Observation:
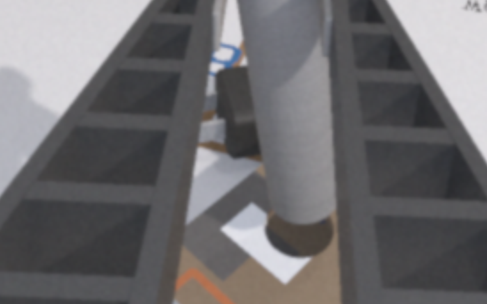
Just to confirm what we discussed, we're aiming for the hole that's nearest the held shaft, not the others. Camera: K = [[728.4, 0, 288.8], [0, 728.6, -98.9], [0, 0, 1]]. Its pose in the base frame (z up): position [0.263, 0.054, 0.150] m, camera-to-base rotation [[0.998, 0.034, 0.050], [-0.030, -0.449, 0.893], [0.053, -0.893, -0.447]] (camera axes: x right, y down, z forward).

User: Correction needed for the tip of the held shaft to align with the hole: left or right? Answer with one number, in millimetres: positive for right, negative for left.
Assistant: -1.0
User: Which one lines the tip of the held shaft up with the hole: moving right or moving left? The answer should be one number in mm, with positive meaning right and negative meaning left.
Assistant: -1.0
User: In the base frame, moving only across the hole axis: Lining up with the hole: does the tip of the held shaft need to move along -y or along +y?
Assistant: +y
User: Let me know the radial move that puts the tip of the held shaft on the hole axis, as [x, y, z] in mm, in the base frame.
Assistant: [-0.8, 2.2, 0.0]
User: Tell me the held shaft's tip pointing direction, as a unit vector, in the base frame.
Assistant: [0.16, 0.00, -0.99]
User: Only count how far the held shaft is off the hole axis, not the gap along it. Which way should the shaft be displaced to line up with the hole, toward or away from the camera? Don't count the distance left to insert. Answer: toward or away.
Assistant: away
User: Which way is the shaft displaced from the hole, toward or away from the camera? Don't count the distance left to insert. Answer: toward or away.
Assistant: toward
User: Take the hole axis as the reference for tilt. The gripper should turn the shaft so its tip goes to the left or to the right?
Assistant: So the tip goes to the left.
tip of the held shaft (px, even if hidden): (305, 199)
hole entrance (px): (299, 227)
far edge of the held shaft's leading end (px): (307, 177)
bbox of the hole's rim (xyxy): [263, 198, 334, 258]
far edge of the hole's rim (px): (301, 198)
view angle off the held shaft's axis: 41°
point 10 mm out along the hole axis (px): (301, 197)
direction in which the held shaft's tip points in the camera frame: [0.10, 0.89, 0.44]
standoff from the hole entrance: 12.0 mm
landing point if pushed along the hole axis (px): (302, 235)
